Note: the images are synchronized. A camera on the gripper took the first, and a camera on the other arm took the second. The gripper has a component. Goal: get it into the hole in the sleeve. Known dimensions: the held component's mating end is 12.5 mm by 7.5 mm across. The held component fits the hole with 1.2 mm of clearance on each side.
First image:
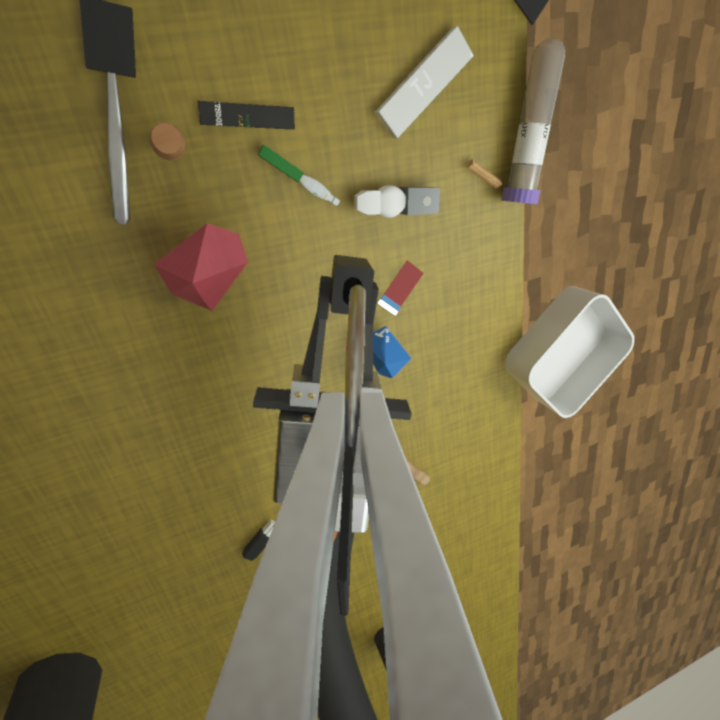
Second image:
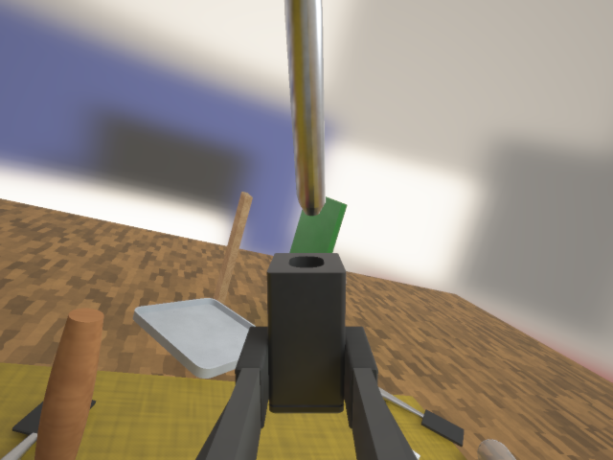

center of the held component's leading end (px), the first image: x=358, y=291
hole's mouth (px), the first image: x=352, y=291
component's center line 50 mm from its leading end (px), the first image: x=354, y=365
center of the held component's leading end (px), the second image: x=311, y=209
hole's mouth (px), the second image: x=306, y=261
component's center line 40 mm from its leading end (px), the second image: x=305, y=58
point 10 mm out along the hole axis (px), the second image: x=306, y=227
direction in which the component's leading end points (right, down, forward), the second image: [0.04, 0.84, 0.55]
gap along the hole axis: 15 mm
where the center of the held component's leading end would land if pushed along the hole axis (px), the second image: x=311, y=258
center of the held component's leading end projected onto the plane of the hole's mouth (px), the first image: x=355, y=285
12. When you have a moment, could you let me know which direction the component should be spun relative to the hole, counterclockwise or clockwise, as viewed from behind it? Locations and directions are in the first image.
Clockwise
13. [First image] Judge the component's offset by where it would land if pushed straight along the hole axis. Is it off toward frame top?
Yes
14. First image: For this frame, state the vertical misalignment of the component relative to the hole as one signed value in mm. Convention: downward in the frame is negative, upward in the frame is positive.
+3 mm
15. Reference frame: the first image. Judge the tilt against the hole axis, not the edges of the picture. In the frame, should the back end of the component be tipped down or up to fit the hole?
up
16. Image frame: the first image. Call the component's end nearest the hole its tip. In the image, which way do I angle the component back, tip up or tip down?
Tip down
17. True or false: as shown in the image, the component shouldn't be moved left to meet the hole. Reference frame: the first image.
False
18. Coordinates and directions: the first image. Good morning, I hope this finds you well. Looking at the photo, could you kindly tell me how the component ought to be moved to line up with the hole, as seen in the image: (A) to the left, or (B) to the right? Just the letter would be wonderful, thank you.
A
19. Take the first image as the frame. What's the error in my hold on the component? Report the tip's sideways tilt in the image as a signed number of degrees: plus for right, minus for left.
5.7°
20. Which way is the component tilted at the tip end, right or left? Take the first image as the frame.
Right
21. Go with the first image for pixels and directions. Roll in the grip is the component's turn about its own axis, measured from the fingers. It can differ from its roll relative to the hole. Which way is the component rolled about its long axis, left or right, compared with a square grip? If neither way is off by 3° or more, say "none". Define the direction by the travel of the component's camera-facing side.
none
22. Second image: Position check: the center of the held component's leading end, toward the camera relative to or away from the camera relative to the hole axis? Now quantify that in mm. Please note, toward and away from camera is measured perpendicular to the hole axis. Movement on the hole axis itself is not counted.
away, 3 mm
